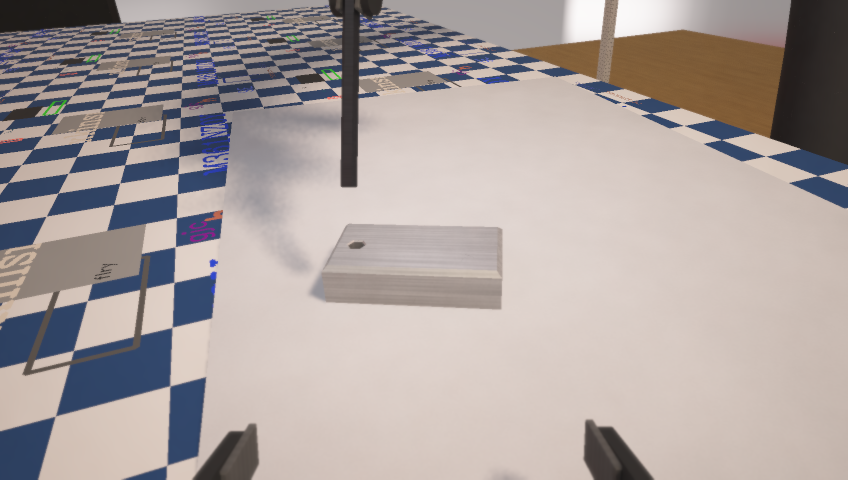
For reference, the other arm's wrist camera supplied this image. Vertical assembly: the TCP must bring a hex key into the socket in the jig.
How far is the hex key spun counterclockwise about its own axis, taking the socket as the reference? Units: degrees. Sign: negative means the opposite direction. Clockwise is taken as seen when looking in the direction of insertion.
1
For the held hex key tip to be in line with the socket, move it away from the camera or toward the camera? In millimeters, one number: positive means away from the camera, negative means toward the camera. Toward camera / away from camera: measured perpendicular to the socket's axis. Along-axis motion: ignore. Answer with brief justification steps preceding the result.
Lower end at (348, 187), socket at (356, 244)
Gap along the axis ≈ 29.0 mm
Pushed straight in, it lands at (357, 261)
Its miss has a component of 16.9 px toward the camera
Scale that way ≈ 1.36 px/mm
Offset = 16.9 / 1.36 = 12.4 mm
Final answer: 12.4
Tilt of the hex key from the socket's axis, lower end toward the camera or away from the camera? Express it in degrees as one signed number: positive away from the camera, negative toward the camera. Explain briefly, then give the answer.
If it were straight, the hex key would be seen about 67° from end-on
It's seen about 88° from end-on
Its top leans 88 - 67 = 21° away from the camera, so its lower end points toward the camera
Final answer: -21
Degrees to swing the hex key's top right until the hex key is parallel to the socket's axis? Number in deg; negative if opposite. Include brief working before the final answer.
Lower end at (348, 187)
50 mm back along its center line: (350, 31)
If it were straight, that would be at (330, 29)
The difference has a component of 21.1 px right
At about 3.29 px/mm, that's 21.1 / 3.29 = 6.4 mm
Its top leans asin(6.4 / 50) = 7° that way, so its lower end points left
Final answer: -7
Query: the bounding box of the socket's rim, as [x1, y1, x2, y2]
[348, 240, 364, 248]
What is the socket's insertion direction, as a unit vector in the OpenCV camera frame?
[0.04, 0.87, 0.49]
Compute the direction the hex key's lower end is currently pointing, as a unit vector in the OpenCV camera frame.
[-0.03, 0.99, 0.12]
